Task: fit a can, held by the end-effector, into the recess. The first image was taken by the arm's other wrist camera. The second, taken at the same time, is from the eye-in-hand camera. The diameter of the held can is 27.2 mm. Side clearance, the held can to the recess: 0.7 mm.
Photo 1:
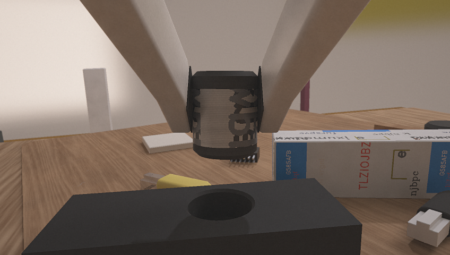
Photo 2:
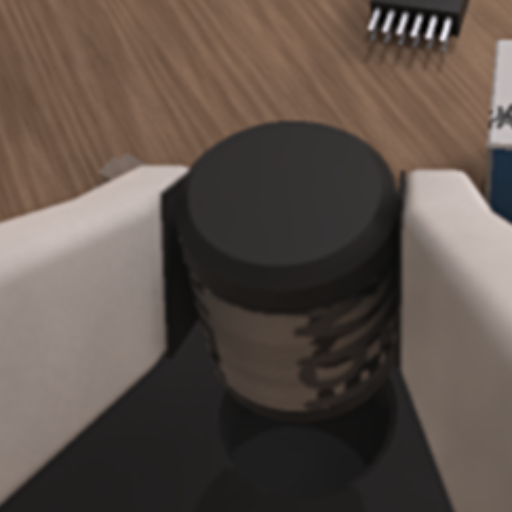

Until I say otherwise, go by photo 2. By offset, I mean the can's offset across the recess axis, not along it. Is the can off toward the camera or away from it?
toward
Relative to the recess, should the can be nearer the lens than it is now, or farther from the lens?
Farther
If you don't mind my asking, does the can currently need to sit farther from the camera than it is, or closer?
farther
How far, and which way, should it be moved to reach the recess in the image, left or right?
2.8 mm left
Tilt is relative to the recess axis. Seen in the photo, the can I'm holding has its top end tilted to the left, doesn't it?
No
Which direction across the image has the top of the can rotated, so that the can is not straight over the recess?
Right
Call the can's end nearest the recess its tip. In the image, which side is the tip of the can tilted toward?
Left
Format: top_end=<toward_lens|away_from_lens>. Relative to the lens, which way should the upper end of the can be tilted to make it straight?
top_end=toward_lens
